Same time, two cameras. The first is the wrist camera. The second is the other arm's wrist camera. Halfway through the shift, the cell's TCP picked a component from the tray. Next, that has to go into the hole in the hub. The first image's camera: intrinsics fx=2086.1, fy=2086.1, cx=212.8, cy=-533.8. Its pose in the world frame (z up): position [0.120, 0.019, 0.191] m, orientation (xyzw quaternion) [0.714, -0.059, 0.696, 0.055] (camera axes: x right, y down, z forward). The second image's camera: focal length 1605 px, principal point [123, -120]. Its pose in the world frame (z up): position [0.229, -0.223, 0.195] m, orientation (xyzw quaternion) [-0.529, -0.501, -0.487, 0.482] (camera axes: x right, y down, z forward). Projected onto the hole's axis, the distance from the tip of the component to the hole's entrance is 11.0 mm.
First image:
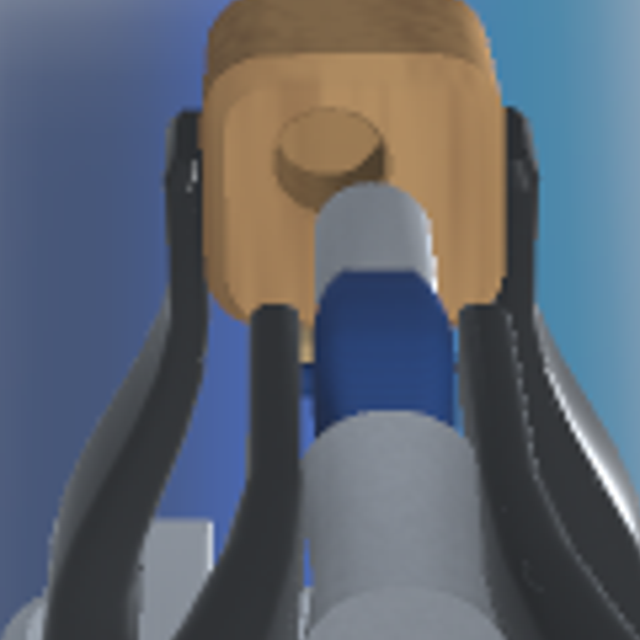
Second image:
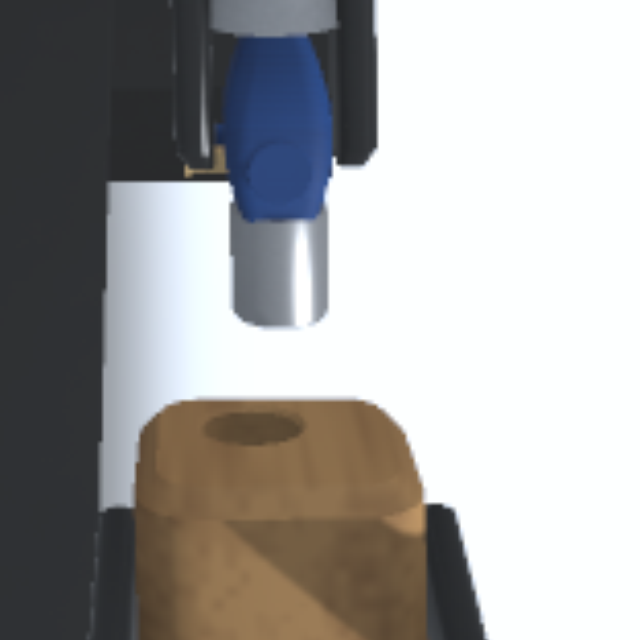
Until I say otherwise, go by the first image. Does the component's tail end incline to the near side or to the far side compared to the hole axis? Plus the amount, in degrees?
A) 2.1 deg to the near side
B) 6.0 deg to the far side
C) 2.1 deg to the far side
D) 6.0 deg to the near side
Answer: B
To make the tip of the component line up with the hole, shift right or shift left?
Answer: Left
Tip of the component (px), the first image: [371, 230]
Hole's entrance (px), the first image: [329, 165]
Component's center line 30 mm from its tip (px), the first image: [392, 508]
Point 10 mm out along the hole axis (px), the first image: [333, 226]
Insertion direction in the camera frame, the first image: [0.03, -0.16, 0.99]
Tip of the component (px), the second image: [280, 310]
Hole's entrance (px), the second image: [251, 424]
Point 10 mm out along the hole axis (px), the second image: [248, 321]
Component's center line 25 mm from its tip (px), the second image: [274, 56]
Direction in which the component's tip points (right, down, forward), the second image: [0.03, 0.99, 0.14]
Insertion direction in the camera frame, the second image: [0.03, 1.00, 0.03]
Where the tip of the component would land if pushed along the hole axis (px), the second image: [283, 423]
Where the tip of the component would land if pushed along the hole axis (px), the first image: [365, 163]
